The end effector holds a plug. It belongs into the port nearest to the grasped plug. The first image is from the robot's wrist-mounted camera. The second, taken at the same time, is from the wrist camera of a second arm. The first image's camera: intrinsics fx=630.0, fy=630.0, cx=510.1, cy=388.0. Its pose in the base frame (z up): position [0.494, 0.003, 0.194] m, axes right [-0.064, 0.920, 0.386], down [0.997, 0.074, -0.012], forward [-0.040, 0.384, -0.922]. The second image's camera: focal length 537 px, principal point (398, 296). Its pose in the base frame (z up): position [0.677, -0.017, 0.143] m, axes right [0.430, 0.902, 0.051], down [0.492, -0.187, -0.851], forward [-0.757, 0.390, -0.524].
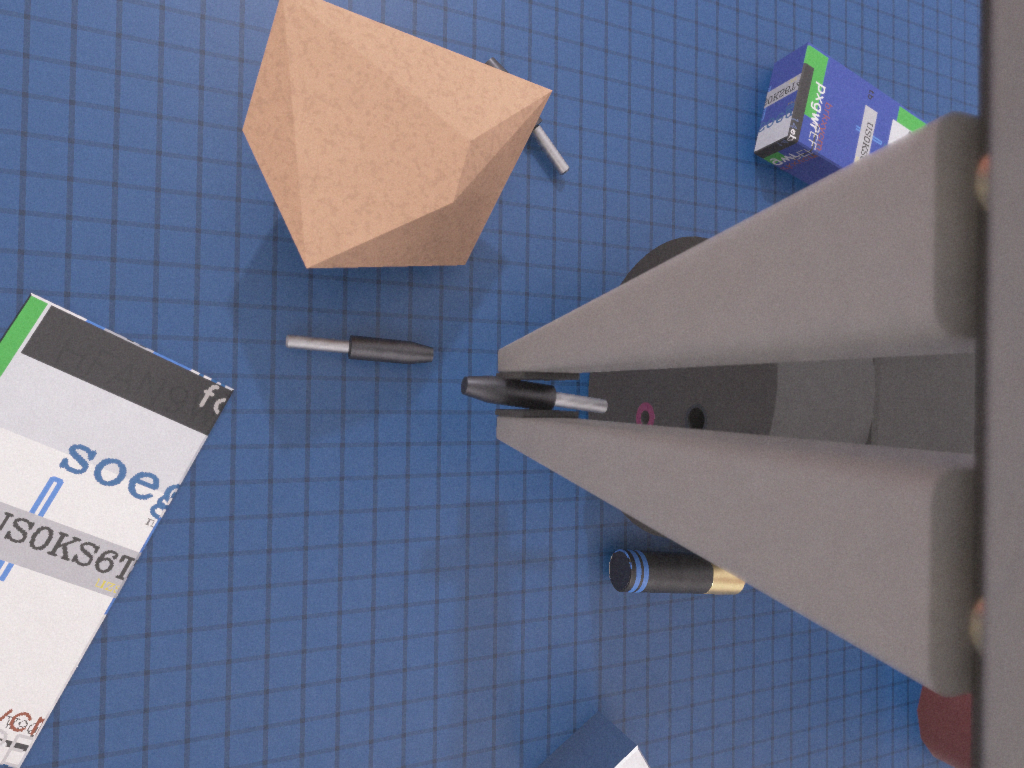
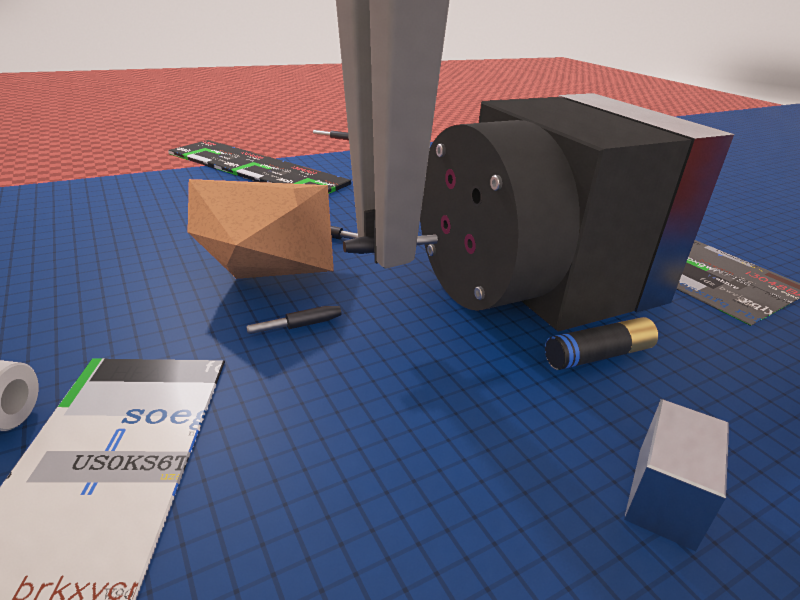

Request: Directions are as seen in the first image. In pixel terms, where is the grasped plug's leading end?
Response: (605, 406)

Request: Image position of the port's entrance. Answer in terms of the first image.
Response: (645, 417)

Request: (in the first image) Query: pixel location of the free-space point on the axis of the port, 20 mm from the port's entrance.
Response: (586, 413)

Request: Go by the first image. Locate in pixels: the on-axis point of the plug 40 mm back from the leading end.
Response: (475, 387)

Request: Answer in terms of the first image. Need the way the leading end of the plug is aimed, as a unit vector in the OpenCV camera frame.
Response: [0.90, 0.14, 0.42]

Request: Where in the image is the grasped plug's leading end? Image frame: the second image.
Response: (436, 238)

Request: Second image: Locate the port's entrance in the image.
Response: (470, 243)

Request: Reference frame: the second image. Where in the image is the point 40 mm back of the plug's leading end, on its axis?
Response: (351, 246)

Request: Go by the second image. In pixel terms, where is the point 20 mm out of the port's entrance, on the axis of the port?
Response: (431, 250)

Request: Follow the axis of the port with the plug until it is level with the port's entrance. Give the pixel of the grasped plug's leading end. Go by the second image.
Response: (468, 233)

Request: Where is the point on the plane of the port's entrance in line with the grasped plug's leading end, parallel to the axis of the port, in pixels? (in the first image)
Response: (653, 410)

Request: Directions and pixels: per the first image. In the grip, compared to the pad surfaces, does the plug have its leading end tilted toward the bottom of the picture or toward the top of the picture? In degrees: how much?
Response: down, 6.7°

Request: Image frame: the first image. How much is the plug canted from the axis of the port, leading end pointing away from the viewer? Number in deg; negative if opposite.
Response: 2.6

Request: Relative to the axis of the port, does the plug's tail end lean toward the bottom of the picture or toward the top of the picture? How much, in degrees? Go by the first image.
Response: up, 3.7°

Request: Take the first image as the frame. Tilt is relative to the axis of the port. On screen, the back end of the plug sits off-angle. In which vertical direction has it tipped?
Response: Up

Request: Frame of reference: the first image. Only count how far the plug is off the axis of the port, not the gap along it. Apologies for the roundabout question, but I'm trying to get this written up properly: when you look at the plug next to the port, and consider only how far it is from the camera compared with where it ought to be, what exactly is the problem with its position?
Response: It's too close to the camera

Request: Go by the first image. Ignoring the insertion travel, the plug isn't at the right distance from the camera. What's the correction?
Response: Move it farther from the camera.

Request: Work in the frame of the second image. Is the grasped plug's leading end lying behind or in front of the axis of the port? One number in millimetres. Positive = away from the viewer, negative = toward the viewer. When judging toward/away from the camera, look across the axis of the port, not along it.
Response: 0.1

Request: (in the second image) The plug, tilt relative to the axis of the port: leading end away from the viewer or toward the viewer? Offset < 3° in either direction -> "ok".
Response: ok

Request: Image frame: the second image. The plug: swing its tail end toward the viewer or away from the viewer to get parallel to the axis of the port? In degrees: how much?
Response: toward, 1.9°
